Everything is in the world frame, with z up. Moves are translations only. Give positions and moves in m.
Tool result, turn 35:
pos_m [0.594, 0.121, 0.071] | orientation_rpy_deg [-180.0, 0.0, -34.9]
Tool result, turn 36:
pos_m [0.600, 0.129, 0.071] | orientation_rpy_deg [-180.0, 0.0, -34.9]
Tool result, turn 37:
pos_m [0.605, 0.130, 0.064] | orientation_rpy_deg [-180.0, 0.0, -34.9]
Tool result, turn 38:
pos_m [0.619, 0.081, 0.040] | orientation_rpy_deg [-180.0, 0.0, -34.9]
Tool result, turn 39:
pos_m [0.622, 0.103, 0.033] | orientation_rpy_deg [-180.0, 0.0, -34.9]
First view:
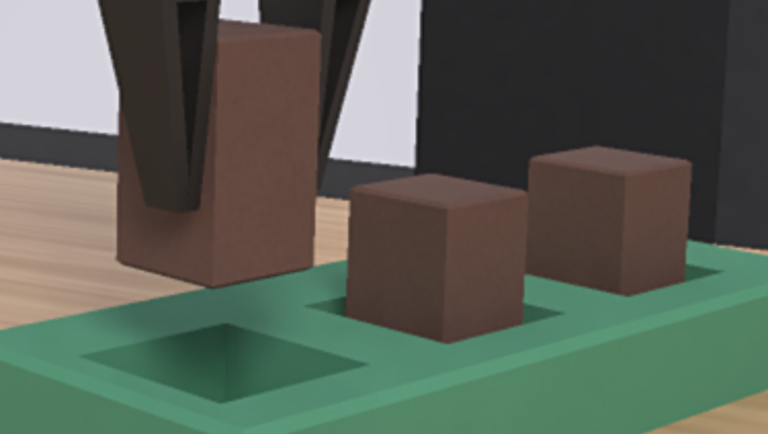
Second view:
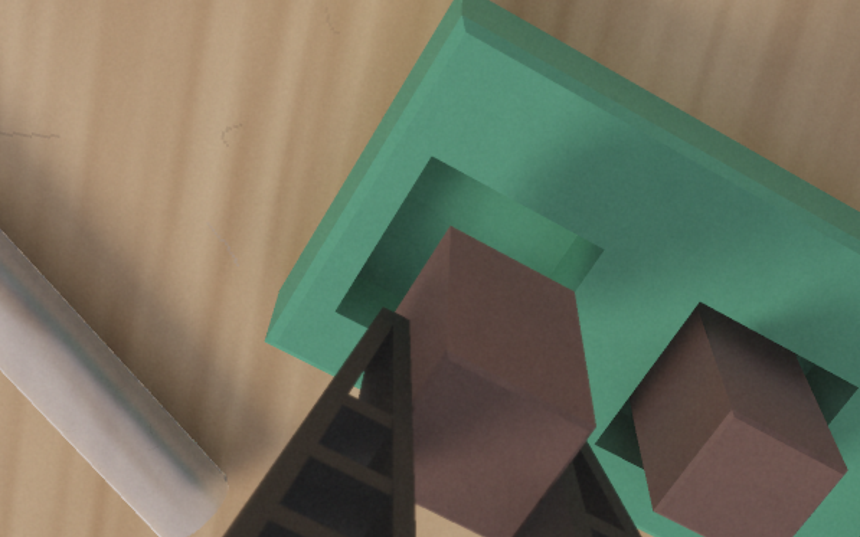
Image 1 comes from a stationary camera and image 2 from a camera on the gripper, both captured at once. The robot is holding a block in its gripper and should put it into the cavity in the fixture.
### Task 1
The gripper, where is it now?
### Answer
[0.622, 0.103, 0.033]

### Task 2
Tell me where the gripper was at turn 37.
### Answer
[0.605, 0.130, 0.064]

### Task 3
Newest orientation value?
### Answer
[-180.0, 0.0, -34.9]

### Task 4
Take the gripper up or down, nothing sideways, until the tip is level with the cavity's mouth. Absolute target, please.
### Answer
[0.622, 0.103, 0.023]
